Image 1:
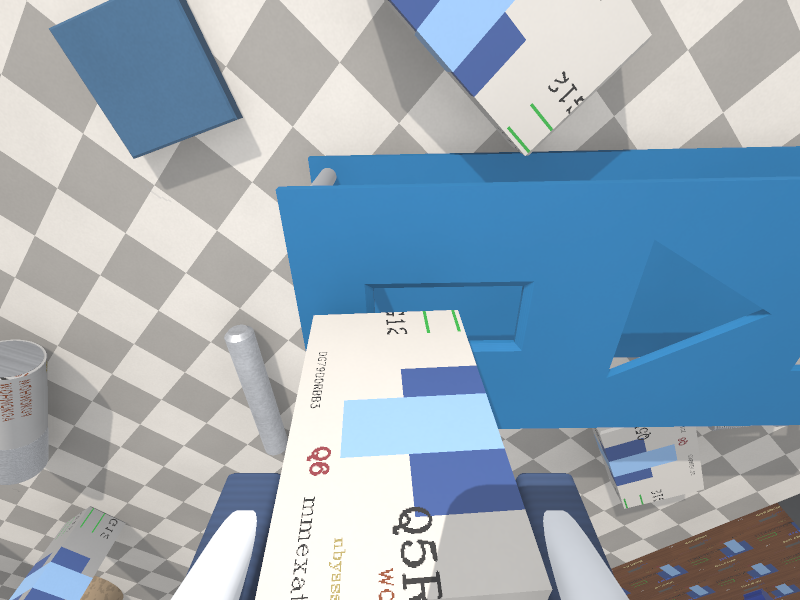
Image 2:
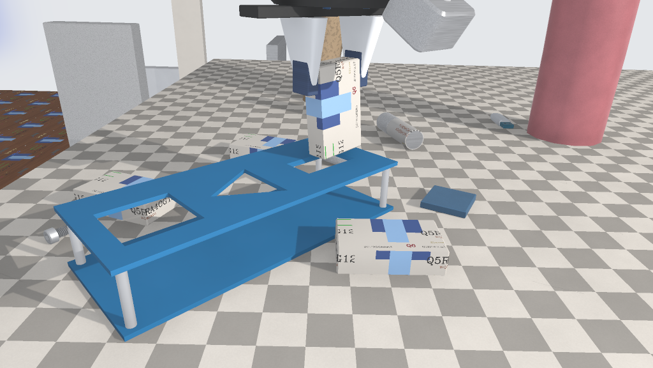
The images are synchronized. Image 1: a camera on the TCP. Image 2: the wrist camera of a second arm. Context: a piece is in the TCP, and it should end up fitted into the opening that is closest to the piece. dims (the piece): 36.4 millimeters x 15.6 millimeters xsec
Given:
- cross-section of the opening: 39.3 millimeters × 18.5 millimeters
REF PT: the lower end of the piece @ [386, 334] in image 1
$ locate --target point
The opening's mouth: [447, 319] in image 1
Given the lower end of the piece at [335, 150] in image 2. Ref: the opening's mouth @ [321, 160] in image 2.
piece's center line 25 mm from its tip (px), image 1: [391, 408]
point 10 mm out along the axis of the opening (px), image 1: [451, 342]
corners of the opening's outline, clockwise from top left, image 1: [372, 290], [525, 288], [515, 345], [376, 347]
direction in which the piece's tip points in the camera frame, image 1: [-0.07, -0.55, 0.83]
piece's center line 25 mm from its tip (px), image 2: [334, 116]
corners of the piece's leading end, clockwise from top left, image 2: [311, 154], [345, 141], [359, 146], [324, 159]
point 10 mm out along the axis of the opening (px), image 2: [321, 147]
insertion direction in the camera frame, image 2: [-0.03, 0.91, 0.40]
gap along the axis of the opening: 3.4 mm
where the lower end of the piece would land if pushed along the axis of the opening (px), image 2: [335, 154]
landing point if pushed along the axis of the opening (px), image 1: [387, 327]
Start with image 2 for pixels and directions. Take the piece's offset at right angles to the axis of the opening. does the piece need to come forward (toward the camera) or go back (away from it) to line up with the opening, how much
forward, 13.2 mm
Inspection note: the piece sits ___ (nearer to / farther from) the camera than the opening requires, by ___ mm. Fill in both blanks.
Farther from, 13.2 mm
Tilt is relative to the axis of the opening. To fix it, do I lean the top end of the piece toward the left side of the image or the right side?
Right side
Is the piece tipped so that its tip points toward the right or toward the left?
Its tip points toward the right.
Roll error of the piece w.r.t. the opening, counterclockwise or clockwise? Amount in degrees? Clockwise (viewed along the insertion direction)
1° clockwise
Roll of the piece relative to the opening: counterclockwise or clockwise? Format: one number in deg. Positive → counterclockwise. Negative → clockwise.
-1
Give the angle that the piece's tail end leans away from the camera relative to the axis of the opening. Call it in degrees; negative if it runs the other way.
-1
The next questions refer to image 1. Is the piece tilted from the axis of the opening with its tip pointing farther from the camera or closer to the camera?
closer
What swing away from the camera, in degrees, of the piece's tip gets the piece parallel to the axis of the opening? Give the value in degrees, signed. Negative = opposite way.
2
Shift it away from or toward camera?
Toward
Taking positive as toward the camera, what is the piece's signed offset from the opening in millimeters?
-1.3 mm
